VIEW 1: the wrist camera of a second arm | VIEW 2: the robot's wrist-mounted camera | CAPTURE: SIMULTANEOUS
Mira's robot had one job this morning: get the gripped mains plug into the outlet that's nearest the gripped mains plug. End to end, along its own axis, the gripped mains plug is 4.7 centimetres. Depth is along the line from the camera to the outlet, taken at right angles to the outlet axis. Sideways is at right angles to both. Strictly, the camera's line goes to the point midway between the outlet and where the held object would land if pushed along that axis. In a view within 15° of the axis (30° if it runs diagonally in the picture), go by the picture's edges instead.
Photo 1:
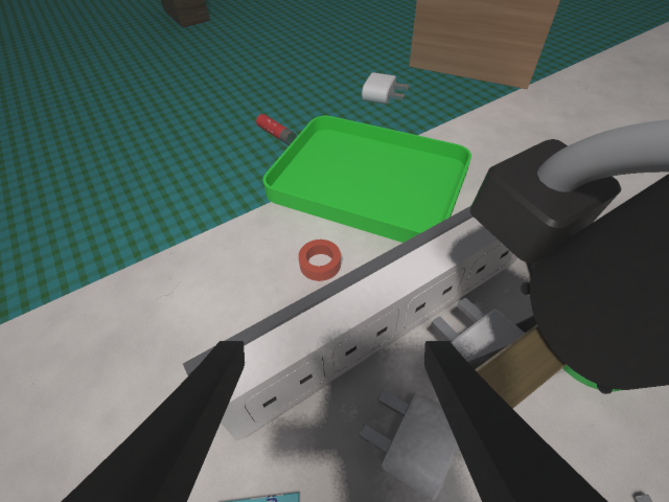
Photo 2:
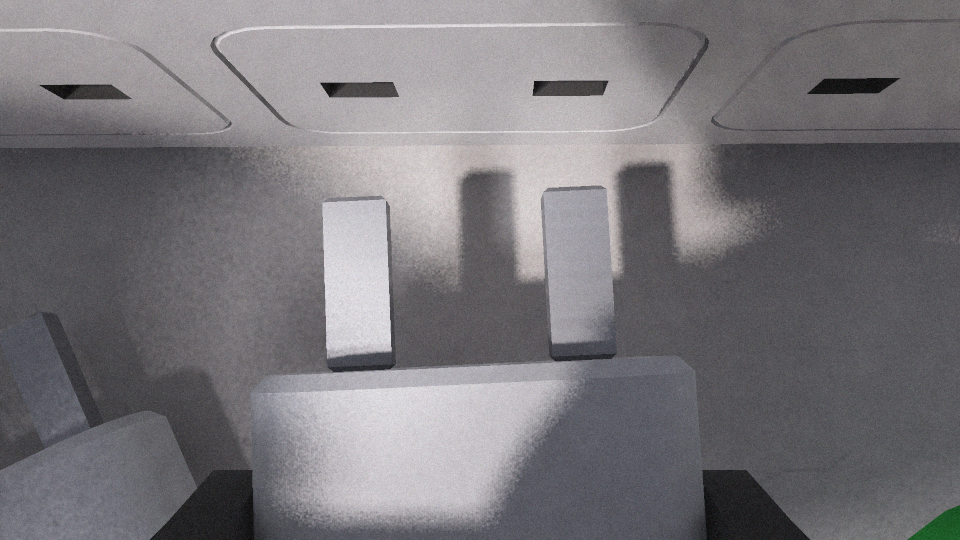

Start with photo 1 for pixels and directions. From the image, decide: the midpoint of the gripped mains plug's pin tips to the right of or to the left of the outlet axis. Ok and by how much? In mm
1.0 mm right

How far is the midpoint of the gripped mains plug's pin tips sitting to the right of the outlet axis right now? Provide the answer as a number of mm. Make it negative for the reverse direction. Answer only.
1.0

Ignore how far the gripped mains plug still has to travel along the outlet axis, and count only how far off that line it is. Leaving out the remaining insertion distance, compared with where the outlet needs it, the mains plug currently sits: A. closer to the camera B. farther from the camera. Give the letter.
A

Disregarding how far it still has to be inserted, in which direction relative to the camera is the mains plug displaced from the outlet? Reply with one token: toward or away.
toward

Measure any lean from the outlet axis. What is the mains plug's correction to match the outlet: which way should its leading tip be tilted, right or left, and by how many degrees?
Right, 2.5 degrees

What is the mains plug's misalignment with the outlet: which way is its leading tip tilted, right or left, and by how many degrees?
Left, 2.5 degrees

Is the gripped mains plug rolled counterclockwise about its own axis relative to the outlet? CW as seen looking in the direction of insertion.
no

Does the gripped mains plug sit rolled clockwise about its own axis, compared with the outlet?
yes
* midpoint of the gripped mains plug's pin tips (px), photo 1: x=447, y=310
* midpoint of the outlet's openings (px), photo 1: x=434, y=298
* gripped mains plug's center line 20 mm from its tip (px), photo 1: x=473, y=335
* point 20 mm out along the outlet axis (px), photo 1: x=457, y=322
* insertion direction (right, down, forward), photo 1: [-0.54, -0.64, 0.55]
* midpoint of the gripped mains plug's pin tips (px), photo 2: x=464, y=194
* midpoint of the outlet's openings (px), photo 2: x=464, y=89
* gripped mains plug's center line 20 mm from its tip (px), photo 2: x=473, y=392
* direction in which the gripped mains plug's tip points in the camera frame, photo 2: [-0.05, -0.99, 0.10]
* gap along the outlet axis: 11.5 mm
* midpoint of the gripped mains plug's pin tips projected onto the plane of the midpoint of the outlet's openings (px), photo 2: x=465, y=83
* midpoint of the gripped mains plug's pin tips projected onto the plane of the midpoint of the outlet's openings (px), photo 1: x=434, y=297
